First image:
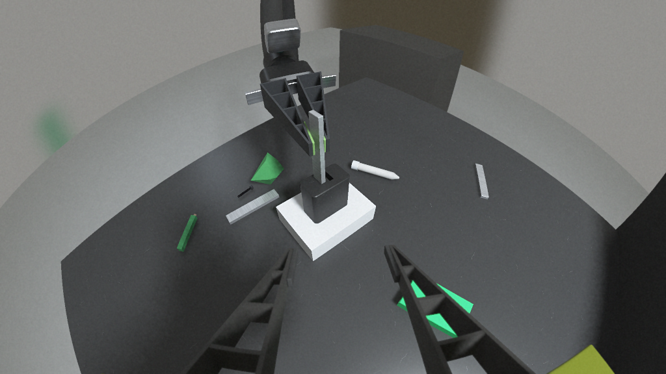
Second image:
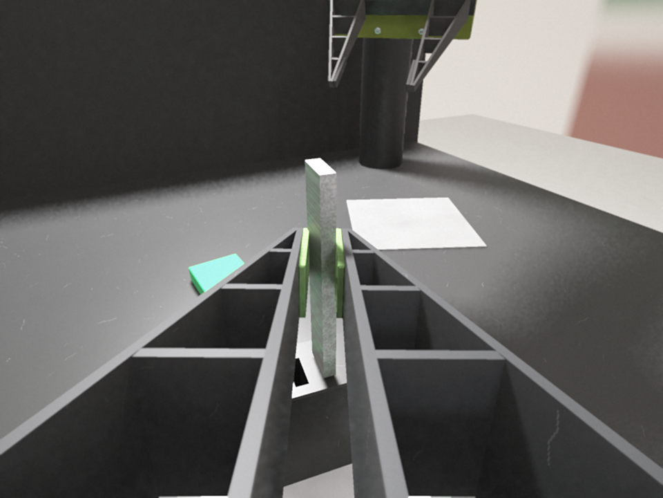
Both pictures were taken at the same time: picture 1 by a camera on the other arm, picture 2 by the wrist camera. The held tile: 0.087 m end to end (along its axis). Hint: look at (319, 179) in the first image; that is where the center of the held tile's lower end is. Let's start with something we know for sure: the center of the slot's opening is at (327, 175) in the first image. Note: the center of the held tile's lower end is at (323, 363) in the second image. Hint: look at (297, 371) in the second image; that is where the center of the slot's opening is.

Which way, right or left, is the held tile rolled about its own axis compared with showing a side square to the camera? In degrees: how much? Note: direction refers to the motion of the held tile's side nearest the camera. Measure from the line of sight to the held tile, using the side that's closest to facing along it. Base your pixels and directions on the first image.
Right, 35°

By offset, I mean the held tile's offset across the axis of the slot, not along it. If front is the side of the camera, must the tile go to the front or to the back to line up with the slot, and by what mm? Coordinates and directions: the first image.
To the back, 6.4 mm.

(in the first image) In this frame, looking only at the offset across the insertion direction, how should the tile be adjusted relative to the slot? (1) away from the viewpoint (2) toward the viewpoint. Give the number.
1

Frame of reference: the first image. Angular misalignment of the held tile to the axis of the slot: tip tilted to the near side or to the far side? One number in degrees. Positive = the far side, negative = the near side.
-1

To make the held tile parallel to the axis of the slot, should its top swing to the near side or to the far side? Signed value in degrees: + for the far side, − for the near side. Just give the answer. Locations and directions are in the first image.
-1

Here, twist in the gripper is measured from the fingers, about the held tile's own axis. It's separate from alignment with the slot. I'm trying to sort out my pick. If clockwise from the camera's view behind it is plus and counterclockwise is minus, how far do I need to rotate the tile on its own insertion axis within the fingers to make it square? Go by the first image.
19°

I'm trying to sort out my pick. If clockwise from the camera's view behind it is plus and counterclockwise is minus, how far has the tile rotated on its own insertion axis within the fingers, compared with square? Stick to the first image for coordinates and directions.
-19°
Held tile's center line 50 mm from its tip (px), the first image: (317, 145)
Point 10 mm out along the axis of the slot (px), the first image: (327, 169)
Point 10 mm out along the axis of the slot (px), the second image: (296, 354)
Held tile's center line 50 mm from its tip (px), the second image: (321, 264)
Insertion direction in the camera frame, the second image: [0.01, 0.88, 0.48]
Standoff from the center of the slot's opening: 1.4 mm
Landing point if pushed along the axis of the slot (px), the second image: (323, 365)
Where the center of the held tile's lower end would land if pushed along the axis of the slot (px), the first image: (319, 180)
